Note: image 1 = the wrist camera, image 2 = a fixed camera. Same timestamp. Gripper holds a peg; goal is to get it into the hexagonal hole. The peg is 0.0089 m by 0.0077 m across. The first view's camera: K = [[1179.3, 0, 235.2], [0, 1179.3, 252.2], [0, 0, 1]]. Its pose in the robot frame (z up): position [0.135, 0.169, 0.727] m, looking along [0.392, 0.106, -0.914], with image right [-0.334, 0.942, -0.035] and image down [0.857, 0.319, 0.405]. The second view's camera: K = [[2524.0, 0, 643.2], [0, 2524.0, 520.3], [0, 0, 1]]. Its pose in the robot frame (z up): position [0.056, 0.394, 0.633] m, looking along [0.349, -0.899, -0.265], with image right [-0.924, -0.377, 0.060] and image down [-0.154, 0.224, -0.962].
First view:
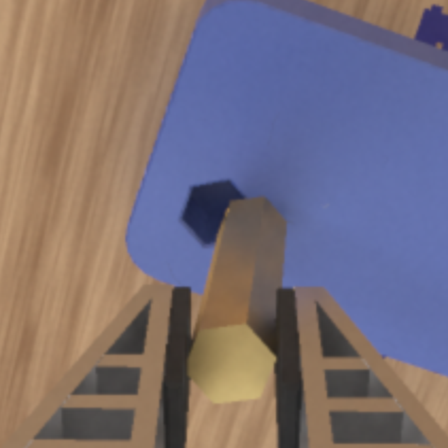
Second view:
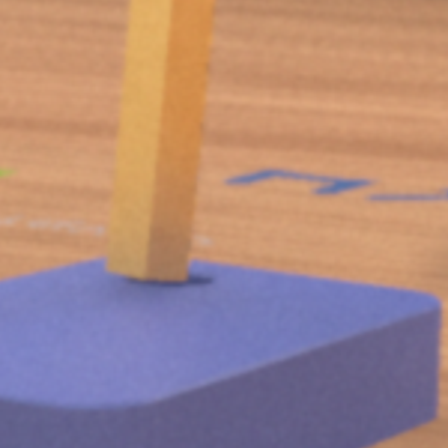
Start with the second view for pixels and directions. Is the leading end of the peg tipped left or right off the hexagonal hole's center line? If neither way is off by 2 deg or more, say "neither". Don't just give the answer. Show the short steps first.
Leading end at (147, 272)
20 mm back along its center line: (167, 66)
If it were straight, that would be at (148, 65)
The difference has a component of 18.5 px right
At about 10.66 px/mm, that's 18.5 / 10.66 = 1.7 mm
Its tail end leans asin(1.7 / 20) = 5° that way, so its leading end points left
=> Left

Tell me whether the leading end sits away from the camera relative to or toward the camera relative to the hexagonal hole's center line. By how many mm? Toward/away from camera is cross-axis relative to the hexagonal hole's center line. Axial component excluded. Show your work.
The second view: leading end at (147, 272), hexagonal hole at (170, 277)
The first view: leading end at (252, 227), hexagonal hole at (217, 213)
Let g be the gap along the axis, d the offset away from the second view's camera, and s the offset to the right in the second view
s ≈ -2.3 mm
In the second view it looks 0.5 mm out along the axis: 0.98 g + 0.18 d = 0.5
In the first view it looks 4.7 mm across the axis (right is positive): -0.94 d - 0.35 s = 4.7
Solving: g = 1.3 mm, d = -4.1 mm
=> Toward, 4.1 mm

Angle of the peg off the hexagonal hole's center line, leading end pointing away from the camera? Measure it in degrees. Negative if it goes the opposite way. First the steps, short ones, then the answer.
If it were straight, the peg would be seen about 80° from end-on
It's seen about 80° from end-on
Its tail end leans 80 - 80 = 0°
=> 0

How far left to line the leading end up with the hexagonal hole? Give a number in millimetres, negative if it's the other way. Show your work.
Leading end at (147, 272), hexagonal hole at (170, 277)
Gap along the axis ≈ 1.2 mm
Pushed straight in, it lands at (147, 284)
Its miss has a component of 23.3 px left
Scale that way ≈ 10.33 px/mm
Offset = 23.3 / 10.33 = 2.3 mm
=> -2.3

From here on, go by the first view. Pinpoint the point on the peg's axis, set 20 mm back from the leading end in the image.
(243, 282)

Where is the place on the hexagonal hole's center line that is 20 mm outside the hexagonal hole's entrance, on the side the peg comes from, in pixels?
(208, 280)

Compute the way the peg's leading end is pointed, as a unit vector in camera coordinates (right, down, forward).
[0.07, -0.33, 0.94]

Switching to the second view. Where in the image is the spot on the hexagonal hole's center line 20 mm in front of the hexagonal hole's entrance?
(172, 74)

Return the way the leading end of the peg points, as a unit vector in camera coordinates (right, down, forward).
[-0.14, 0.96, 0.24]

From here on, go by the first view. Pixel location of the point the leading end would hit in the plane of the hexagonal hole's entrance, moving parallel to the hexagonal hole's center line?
(253, 223)
